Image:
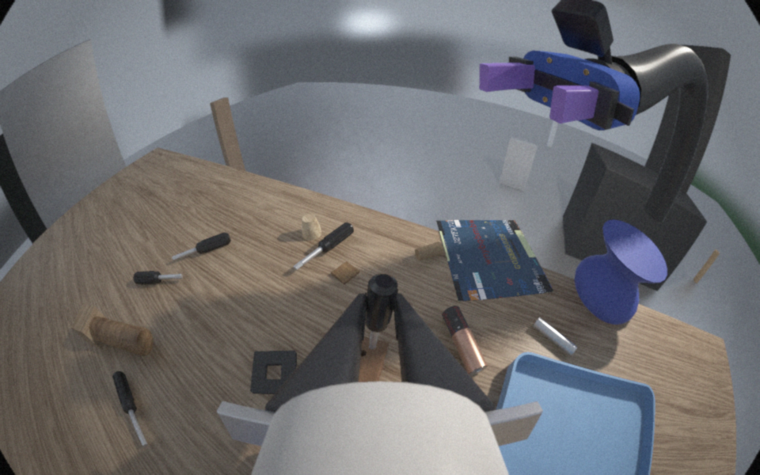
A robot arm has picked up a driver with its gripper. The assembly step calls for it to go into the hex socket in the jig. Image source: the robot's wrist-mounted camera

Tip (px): [372, 346]
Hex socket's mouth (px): [362, 353]
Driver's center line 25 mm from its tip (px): [374, 333]
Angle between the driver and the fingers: 61°
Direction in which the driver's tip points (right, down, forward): [-0.10, 0.73, 0.68]
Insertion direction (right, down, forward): [0.00, 0.75, 0.67]
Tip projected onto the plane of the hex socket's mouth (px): [372, 350]
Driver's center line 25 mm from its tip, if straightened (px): [371, 332]
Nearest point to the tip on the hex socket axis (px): [362, 349]
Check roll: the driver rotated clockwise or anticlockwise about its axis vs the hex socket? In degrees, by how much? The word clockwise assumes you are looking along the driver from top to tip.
Unclear from this view: probably between 4° clockwise and 32° anticlockwise. A closer look or another angle would help.
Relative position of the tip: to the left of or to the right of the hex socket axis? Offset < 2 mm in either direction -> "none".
Right
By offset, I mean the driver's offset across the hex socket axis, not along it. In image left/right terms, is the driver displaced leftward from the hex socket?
No
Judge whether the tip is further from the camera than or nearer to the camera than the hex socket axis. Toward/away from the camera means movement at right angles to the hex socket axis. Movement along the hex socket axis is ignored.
Further
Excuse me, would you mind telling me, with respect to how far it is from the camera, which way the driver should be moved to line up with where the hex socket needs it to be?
Nearer the camera
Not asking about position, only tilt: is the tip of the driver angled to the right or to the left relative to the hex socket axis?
Left
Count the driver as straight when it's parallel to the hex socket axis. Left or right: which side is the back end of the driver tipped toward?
Right
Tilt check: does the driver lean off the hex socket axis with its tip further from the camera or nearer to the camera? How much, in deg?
2° further
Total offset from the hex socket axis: 0.0086 m
